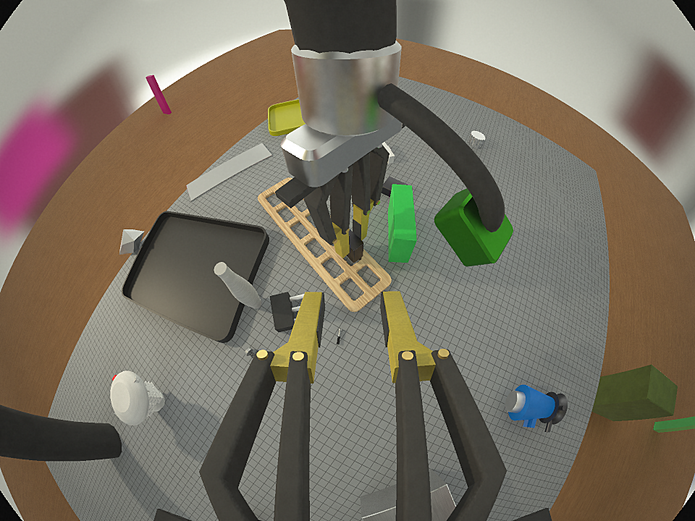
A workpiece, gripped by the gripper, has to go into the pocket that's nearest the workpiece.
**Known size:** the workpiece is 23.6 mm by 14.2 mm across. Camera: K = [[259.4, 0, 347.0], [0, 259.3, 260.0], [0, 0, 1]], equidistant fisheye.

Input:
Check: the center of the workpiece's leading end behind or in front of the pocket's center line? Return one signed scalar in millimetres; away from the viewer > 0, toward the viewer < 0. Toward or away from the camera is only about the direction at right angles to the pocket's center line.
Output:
+1
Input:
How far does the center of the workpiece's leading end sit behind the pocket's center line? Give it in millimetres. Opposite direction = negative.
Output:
+1
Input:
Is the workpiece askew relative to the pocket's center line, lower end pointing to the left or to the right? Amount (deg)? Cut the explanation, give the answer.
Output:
0°
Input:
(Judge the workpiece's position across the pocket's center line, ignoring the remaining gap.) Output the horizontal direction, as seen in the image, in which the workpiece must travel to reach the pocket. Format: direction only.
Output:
left
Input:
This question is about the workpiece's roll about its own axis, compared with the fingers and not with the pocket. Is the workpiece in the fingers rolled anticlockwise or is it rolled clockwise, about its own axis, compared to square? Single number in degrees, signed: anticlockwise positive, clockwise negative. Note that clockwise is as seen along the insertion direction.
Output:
-8
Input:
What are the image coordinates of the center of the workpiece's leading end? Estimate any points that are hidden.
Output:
(351, 252)
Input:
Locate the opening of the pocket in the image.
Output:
(349, 254)
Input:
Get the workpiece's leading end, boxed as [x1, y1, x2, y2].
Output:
[340, 242, 363, 263]
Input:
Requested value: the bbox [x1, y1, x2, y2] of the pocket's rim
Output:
[337, 243, 361, 266]
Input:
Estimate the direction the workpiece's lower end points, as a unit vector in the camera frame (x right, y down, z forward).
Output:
[0.02, 0.46, 0.89]
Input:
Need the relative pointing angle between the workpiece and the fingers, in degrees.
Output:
0
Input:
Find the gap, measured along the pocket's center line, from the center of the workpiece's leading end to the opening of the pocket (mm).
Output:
3
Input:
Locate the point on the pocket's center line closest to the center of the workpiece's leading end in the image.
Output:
(349, 253)
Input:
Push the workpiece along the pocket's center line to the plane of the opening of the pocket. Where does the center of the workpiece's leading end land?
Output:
(351, 253)
